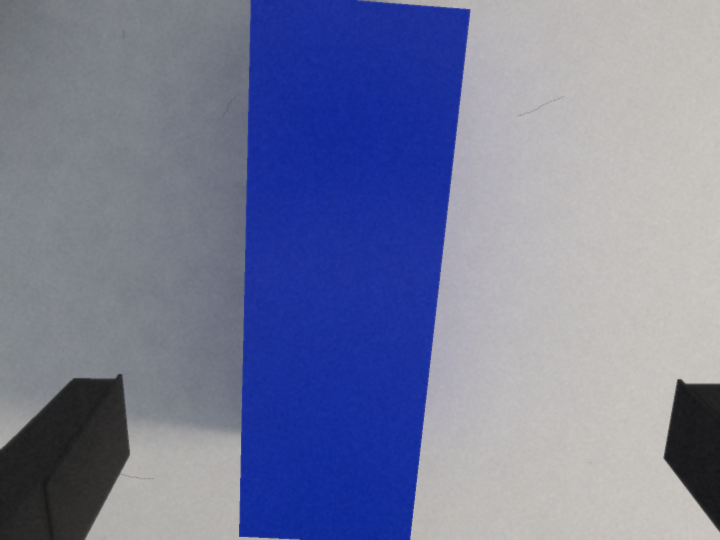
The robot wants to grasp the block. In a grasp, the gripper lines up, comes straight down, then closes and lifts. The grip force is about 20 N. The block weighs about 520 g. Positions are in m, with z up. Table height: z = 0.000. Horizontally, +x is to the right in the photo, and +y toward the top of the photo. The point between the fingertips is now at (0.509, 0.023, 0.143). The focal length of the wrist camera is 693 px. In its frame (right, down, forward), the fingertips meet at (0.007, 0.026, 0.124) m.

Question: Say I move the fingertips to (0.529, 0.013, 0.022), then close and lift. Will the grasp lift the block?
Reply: No

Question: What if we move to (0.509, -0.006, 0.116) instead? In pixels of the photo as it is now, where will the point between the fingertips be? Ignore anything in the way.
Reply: (389, 469)

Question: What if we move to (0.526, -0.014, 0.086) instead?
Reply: (447, 432)
